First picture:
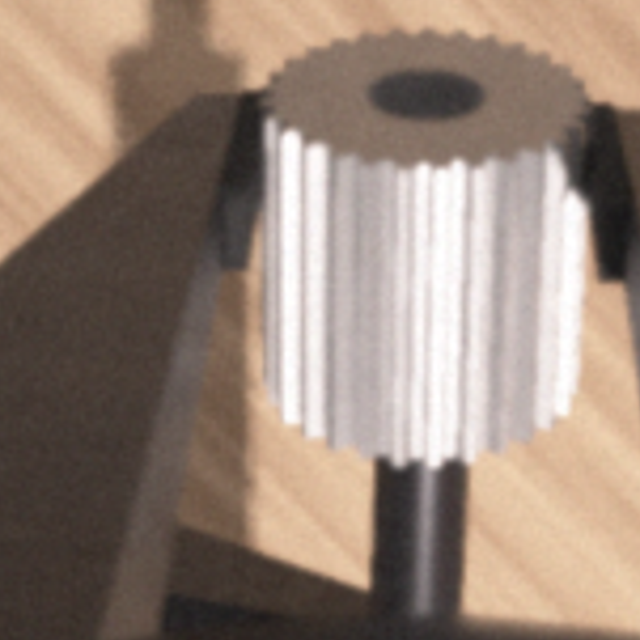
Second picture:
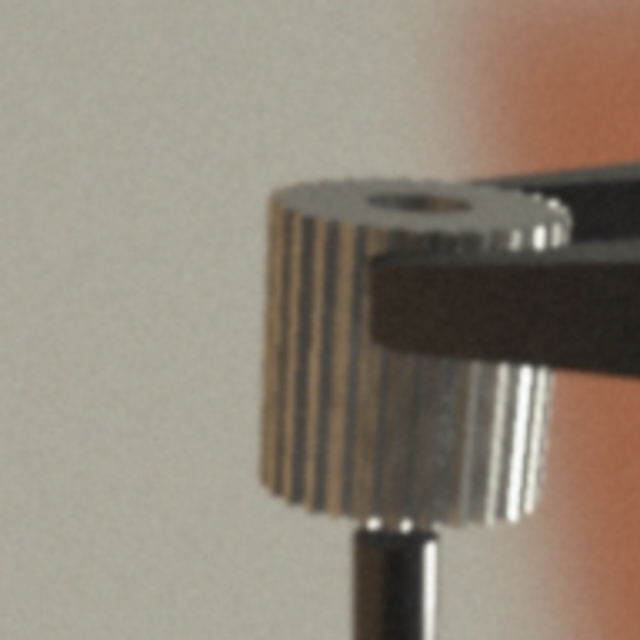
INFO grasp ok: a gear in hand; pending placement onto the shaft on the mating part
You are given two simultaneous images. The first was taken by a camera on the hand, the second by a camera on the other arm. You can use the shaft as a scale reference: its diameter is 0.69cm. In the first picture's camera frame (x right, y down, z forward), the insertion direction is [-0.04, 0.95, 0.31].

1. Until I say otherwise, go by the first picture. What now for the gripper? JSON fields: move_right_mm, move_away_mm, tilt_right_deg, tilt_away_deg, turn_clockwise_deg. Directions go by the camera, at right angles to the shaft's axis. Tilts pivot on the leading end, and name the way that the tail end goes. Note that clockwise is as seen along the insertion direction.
{"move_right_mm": 0.4, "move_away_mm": 0.3, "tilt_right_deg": 1, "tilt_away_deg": 3, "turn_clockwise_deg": 0}
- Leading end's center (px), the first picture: (420, 373)
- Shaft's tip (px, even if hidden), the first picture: (424, 415)
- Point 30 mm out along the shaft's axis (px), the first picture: (441, 9)
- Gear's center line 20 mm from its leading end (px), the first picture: (425, 110)
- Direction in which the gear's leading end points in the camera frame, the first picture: [-0.02, 0.93, 0.36]
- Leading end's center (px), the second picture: (399, 481)
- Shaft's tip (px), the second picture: (395, 522)
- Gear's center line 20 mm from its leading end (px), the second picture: (417, 219)
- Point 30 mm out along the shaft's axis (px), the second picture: (400, 124)
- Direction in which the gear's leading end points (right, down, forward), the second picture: [-0.05, 0.91, 0.41]
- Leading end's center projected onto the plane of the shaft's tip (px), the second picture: (399, 523)
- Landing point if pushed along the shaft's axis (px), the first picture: (418, 417)
